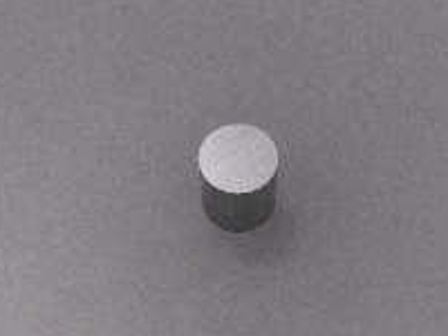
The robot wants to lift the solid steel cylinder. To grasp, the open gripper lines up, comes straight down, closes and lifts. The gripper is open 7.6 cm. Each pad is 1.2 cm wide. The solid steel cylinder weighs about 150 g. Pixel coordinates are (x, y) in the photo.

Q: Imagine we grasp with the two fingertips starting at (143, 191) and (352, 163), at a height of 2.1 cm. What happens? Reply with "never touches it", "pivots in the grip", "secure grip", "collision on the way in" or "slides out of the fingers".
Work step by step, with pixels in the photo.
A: Way in: clear.
The fingers overlap it by 0.9 cm from their tips.
Width at the pads: 2.7 cm
Once gripped, the pads press on it head-on.
Weight: about 150 g
Center of mass: (238, 179), 0.3 cm horizontally from the middle of where it's gripped
The pads can hold that.
Answer: secure grip
